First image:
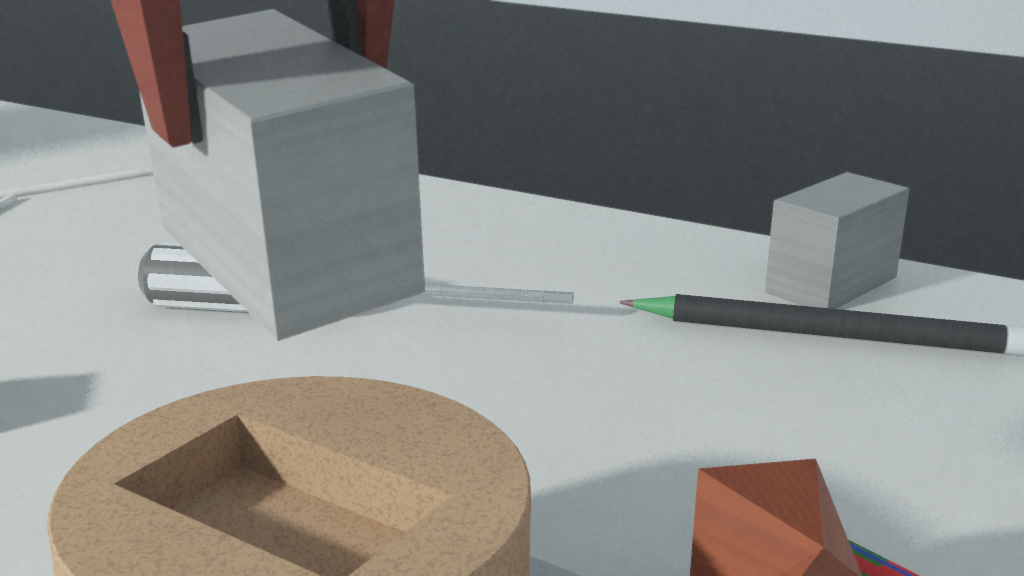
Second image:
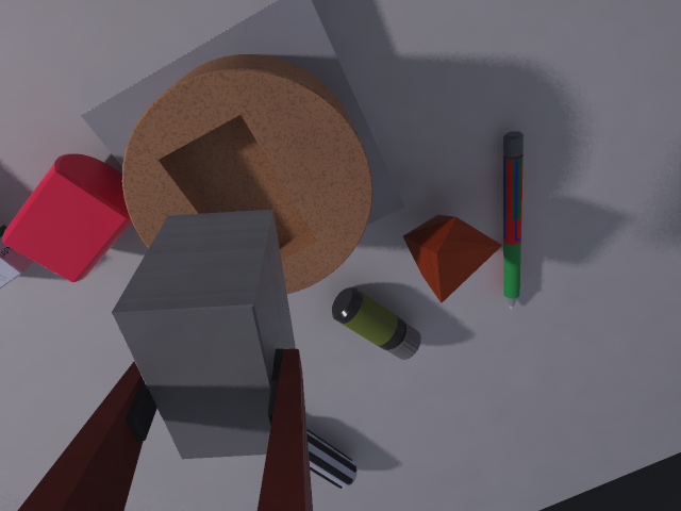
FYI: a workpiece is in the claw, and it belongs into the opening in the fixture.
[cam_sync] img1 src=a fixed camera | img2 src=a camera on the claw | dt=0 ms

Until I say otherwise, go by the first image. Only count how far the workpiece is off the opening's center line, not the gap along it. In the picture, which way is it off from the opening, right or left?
right

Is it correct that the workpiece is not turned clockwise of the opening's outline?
No

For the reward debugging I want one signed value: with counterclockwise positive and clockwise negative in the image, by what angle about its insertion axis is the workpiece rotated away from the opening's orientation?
-23°

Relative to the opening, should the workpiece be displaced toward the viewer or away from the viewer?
Away from the viewer

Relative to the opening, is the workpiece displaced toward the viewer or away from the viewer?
Toward the viewer

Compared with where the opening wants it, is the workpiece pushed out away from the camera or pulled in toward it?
Pulled in

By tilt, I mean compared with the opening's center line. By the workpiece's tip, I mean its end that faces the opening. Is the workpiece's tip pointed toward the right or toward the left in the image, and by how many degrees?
Toward the right, 3°

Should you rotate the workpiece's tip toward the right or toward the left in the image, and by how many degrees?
Toward the left, 3°

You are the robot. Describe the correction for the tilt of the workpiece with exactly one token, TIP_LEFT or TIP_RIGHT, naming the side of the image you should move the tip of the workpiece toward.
TIP_LEFT

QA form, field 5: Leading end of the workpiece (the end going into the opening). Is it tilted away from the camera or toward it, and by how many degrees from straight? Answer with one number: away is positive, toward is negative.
5°

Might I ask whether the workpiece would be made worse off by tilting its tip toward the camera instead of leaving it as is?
No
